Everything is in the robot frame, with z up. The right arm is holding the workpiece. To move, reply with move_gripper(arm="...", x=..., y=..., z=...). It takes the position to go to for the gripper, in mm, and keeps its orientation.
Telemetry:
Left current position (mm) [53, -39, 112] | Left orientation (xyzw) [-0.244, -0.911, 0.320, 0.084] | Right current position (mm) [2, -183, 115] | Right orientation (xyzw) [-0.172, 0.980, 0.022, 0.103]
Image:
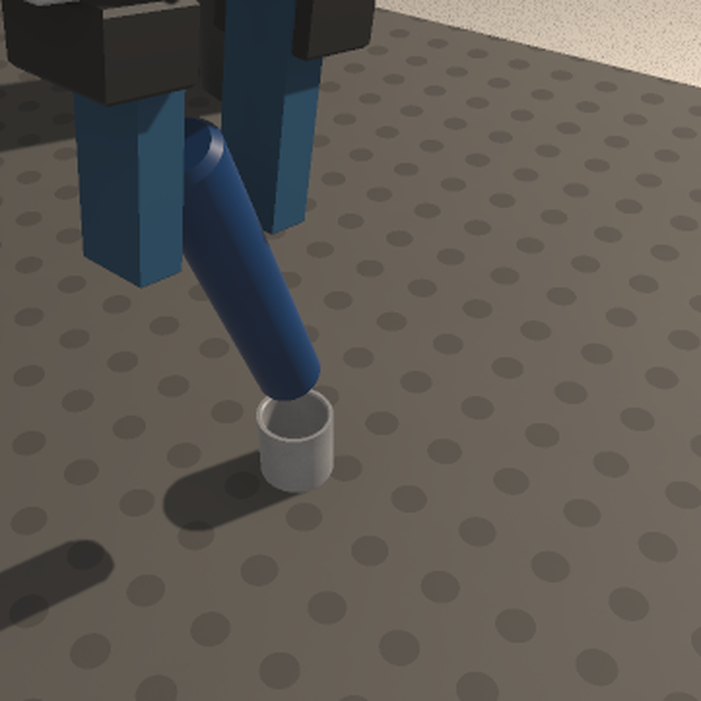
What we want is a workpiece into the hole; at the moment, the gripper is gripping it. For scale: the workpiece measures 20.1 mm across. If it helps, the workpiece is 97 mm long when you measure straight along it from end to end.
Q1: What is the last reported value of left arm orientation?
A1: [-0.244, -0.911, 0.320, 0.084]
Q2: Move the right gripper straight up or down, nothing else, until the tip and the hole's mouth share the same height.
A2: move_gripper(arm="right", x=2, y=-183, z=91)
